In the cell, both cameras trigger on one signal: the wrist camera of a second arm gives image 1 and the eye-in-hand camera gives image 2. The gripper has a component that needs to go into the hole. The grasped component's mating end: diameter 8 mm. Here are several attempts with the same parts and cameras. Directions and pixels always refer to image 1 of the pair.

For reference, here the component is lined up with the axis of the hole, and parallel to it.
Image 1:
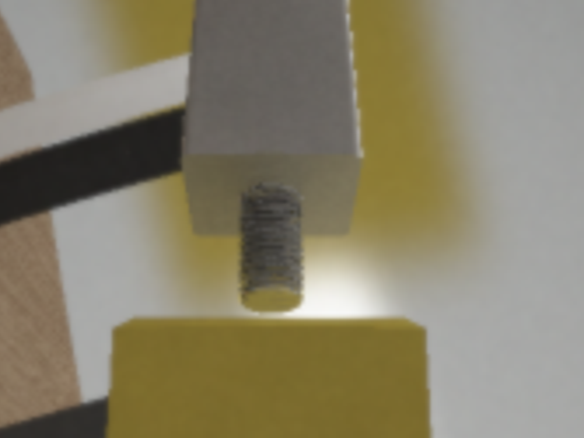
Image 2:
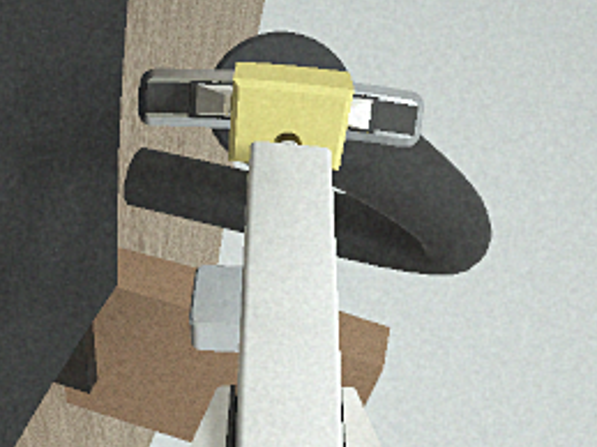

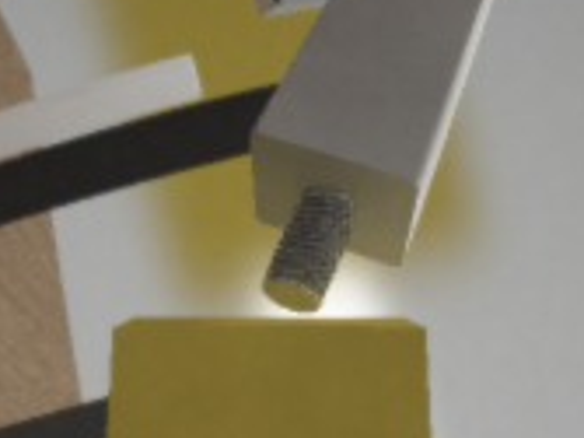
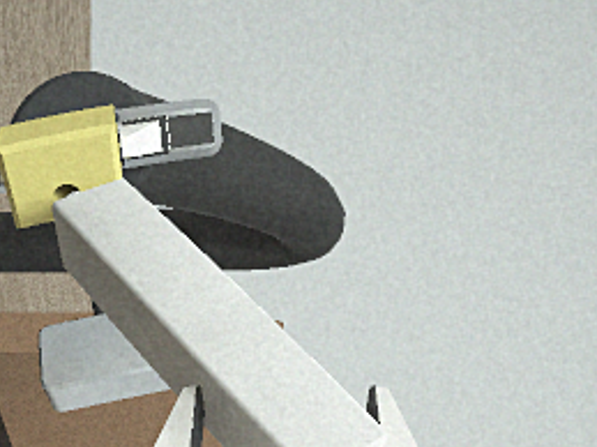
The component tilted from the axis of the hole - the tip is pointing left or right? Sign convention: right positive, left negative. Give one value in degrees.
-21

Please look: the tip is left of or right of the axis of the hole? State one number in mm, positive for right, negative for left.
2.3

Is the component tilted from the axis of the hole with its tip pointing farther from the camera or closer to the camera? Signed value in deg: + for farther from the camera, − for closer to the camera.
-3

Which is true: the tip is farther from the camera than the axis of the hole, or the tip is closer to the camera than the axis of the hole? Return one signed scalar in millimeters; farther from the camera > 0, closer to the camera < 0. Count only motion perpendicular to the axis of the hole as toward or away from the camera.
0.2
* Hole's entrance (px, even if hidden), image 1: (271, 337)

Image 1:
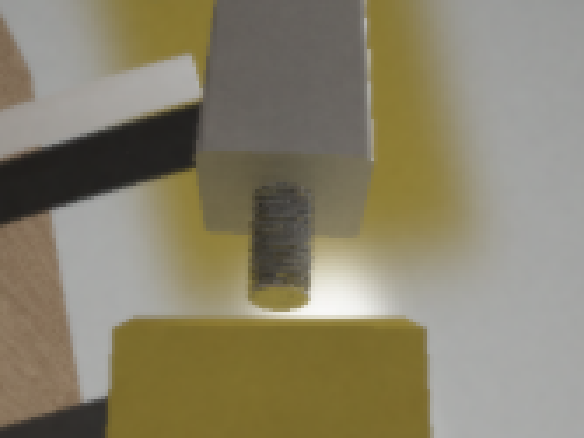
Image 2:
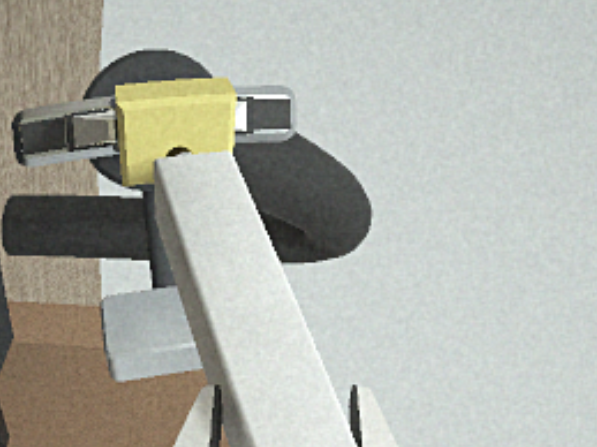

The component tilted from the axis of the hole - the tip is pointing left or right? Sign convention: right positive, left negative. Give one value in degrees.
-2

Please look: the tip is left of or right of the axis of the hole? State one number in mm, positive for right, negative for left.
0.9

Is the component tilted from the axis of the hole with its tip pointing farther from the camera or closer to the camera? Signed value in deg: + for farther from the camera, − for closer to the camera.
0

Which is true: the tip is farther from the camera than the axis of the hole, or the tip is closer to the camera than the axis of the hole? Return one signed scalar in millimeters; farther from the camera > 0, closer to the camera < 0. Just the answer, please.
1.0
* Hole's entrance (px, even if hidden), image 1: (271, 337)

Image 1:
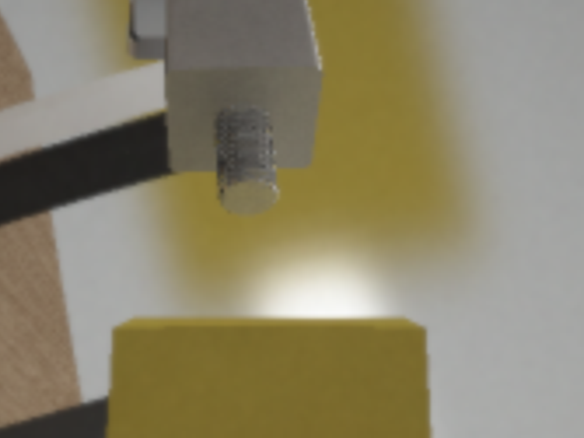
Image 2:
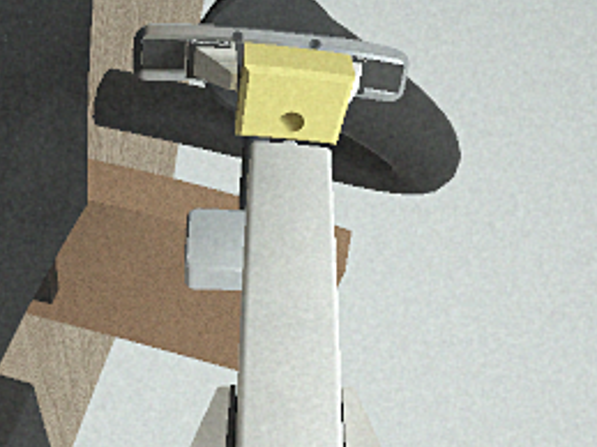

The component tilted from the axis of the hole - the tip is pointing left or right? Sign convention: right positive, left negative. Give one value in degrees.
4

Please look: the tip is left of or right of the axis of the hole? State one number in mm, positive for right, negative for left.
-2.9

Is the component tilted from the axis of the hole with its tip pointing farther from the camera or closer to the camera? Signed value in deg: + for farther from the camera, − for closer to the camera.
-10

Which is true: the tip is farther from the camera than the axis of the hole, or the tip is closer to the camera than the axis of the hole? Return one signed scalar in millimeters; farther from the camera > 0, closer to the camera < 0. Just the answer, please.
4.6
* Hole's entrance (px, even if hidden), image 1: (271, 337)

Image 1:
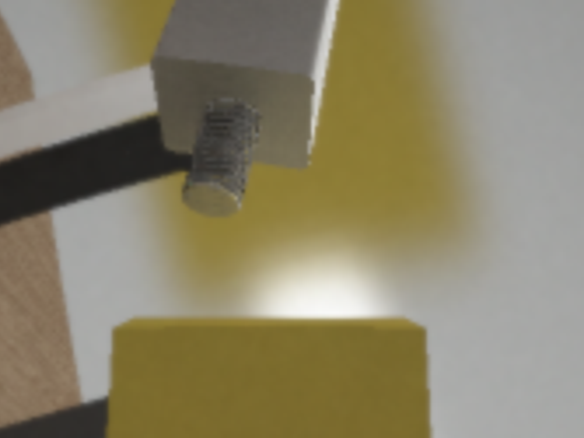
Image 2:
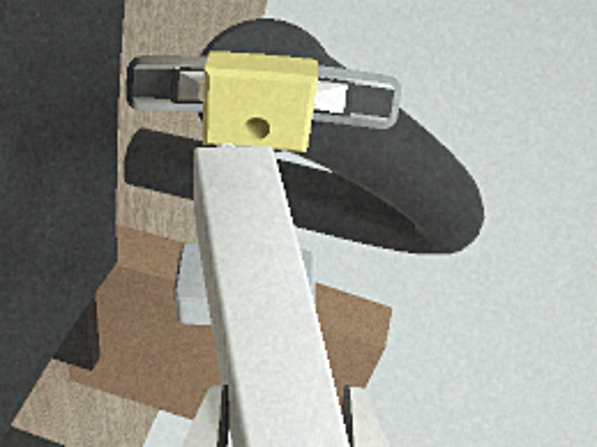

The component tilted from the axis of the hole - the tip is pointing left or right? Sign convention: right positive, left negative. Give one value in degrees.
-11

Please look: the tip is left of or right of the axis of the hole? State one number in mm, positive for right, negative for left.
-7.7

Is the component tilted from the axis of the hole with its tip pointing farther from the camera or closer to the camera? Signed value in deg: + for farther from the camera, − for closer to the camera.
-3

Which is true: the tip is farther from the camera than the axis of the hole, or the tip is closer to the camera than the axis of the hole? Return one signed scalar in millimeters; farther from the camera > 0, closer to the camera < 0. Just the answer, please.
1.3
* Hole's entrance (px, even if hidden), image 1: (271, 337)
